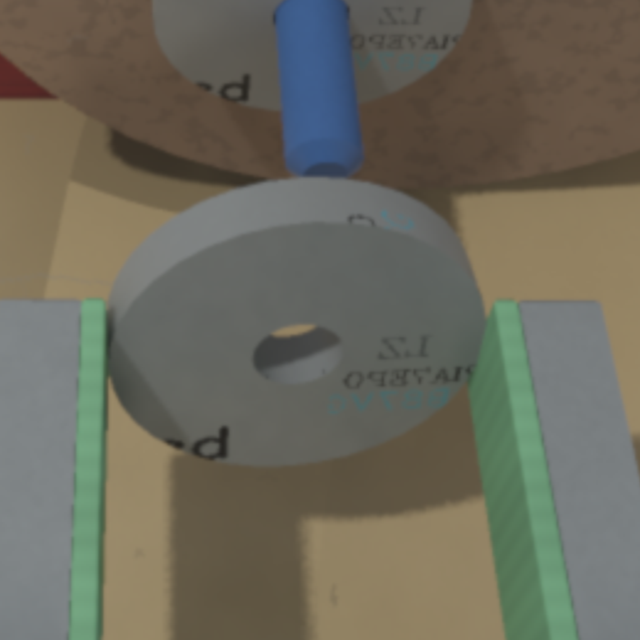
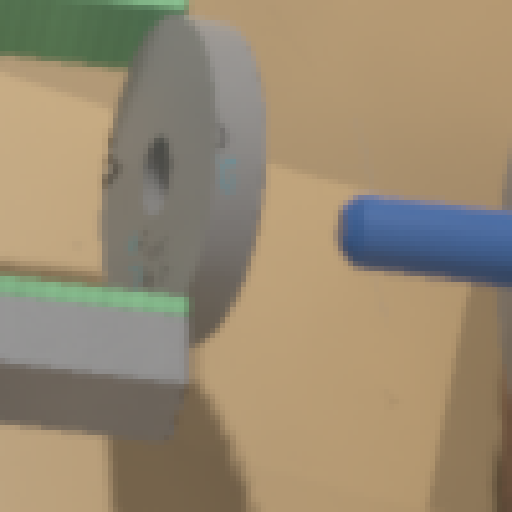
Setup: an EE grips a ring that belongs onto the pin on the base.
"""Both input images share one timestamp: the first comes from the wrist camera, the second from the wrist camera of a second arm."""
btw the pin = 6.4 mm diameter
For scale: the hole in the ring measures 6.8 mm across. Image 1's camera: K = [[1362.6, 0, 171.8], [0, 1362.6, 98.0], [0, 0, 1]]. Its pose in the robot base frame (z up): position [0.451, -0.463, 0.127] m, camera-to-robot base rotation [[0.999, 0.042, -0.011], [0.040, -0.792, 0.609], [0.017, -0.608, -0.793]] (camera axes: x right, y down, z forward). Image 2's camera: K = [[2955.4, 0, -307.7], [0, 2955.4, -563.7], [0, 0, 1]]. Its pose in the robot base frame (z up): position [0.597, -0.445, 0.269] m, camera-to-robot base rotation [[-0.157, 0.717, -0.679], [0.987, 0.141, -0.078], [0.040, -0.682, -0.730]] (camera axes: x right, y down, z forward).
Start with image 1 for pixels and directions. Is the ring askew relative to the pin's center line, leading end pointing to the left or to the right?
Left
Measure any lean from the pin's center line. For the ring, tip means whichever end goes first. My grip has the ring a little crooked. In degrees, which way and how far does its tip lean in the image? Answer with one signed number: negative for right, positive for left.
6°
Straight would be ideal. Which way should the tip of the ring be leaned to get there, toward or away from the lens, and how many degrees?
Toward the lens, 11°
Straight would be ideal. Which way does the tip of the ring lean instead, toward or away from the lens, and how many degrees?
Away from the lens, 11°
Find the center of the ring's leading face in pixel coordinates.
(289, 307)
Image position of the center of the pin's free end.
(325, 174)
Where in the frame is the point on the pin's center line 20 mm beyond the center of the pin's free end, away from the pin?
(346, 403)
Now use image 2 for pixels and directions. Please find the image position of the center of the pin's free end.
(340, 229)
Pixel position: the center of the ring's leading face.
(205, 183)
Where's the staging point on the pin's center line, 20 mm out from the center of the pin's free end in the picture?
(111, 201)
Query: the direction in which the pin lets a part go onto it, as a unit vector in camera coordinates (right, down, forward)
[0.99, 0.11, -0.05]
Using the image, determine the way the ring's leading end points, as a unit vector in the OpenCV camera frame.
[0.97, 0.19, 0.15]
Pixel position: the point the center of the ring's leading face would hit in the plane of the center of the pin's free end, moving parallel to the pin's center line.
(336, 199)
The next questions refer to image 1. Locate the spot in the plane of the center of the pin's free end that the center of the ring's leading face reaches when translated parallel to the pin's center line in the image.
(280, 182)
